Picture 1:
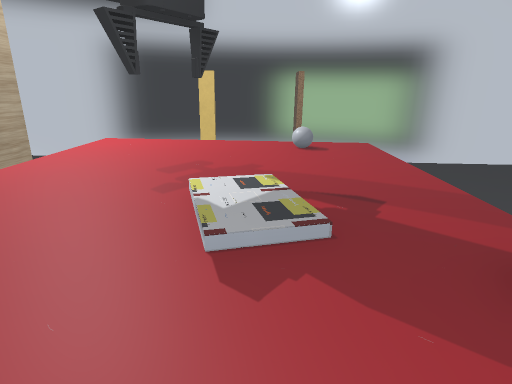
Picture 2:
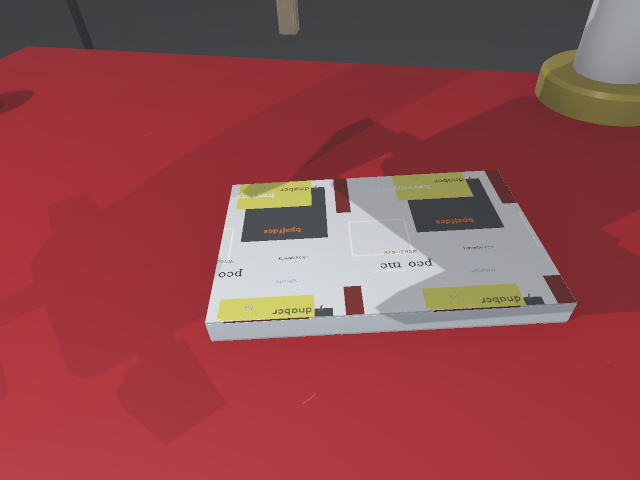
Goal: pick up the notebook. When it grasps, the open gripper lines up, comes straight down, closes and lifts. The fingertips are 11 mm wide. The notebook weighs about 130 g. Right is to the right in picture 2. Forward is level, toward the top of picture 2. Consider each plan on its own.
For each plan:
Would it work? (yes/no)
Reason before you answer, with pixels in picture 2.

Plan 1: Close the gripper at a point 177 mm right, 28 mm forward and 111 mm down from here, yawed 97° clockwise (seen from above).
Open fingertips: (425, 339) and (562, 261)
Their height above the table: 6 mm
Way in: clear.
The fingers overlap it by 6 mm from their tips.
They meet a corner or a slope.
That's too steep for friction to hold.
Answer: no

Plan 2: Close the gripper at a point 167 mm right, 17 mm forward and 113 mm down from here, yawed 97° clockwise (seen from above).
Open fingertips: (403, 371) and (547, 286)
Their height above the table: 3 mm
Way in: a finger hits the notebook at (557, 271).
Answer: no
